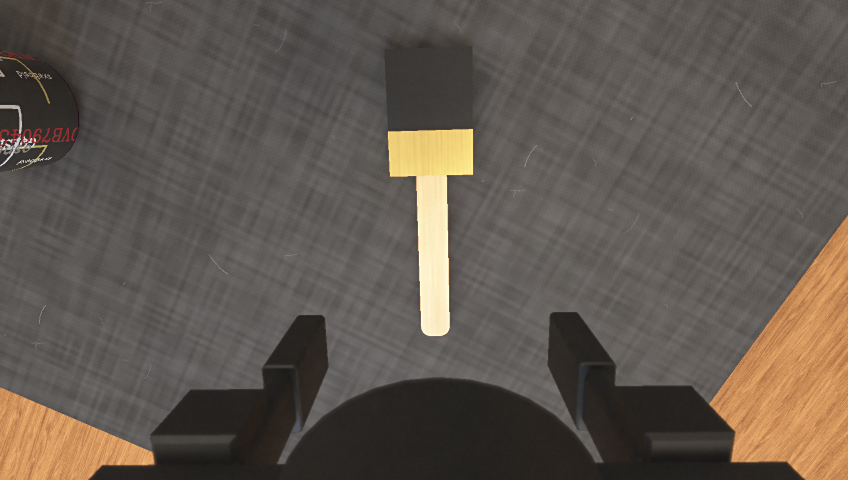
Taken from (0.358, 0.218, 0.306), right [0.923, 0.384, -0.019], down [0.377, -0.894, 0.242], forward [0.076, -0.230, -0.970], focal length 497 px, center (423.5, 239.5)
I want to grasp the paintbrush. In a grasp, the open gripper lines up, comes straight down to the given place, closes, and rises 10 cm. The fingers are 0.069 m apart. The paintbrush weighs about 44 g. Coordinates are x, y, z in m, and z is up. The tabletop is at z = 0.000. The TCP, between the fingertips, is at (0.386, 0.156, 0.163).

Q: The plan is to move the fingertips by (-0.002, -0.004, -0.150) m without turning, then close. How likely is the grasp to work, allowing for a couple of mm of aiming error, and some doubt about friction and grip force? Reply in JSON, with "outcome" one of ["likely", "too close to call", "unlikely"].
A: {"outcome": "too close to call"}

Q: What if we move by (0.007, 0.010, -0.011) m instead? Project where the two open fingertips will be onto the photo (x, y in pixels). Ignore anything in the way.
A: (362, 309) and (572, 306)

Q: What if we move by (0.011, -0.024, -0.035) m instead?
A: (352, 365) and (527, 363)
